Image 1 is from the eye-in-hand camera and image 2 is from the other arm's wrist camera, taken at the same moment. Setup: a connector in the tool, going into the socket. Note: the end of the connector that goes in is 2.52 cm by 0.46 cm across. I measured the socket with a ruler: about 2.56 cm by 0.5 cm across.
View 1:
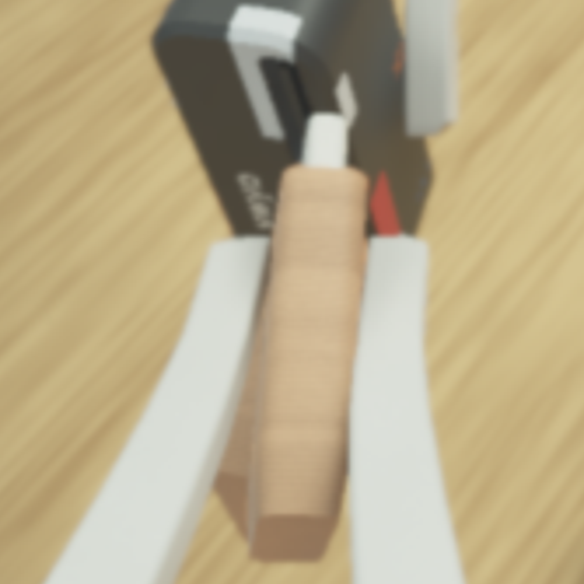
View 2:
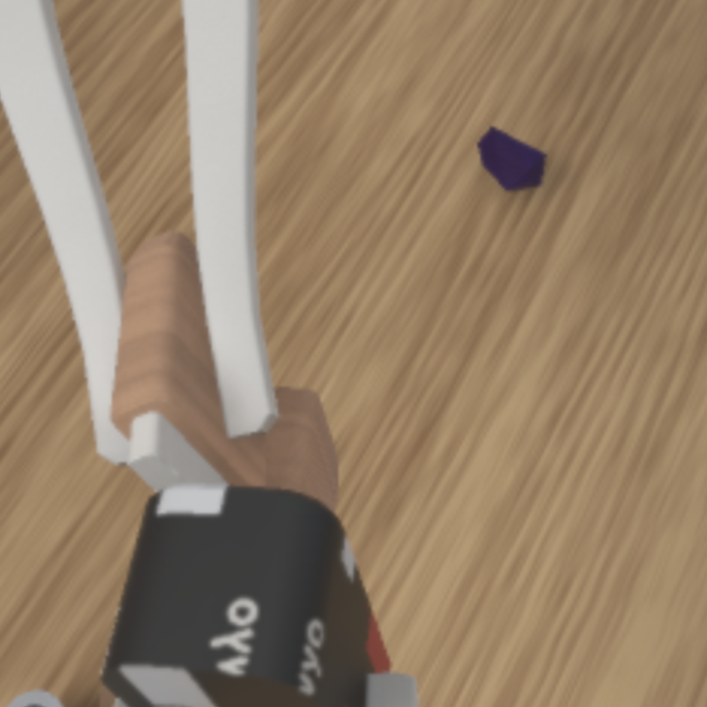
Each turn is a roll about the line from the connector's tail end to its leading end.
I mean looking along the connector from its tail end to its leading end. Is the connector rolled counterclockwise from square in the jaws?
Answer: No
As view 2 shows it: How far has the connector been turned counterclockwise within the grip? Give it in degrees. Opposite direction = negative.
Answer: 11
